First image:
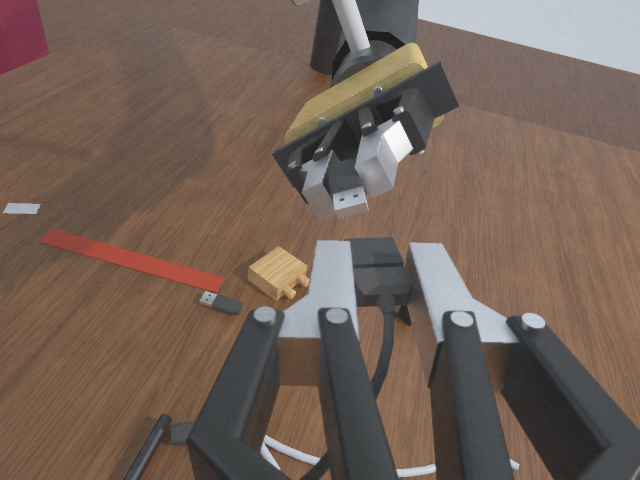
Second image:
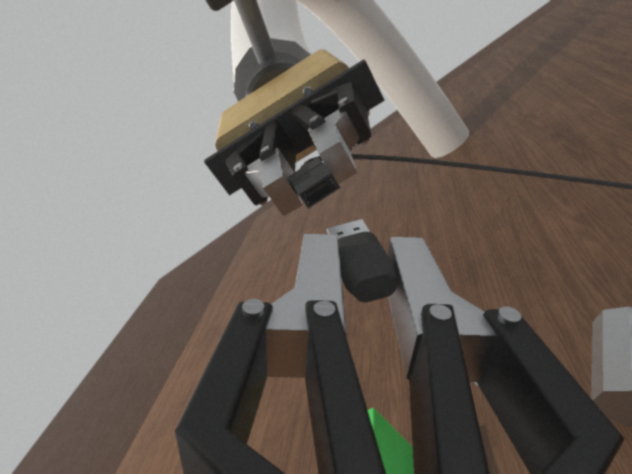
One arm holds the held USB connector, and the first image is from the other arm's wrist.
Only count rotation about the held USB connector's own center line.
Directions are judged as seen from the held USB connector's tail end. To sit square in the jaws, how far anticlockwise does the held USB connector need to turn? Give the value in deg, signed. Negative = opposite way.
-15
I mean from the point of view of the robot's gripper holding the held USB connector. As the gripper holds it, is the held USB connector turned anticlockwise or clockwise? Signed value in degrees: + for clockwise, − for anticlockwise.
-15
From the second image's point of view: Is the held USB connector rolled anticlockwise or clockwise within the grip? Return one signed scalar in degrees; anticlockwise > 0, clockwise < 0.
15
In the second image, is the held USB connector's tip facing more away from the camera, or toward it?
Away
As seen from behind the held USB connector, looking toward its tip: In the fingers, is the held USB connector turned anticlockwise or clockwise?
Anticlockwise
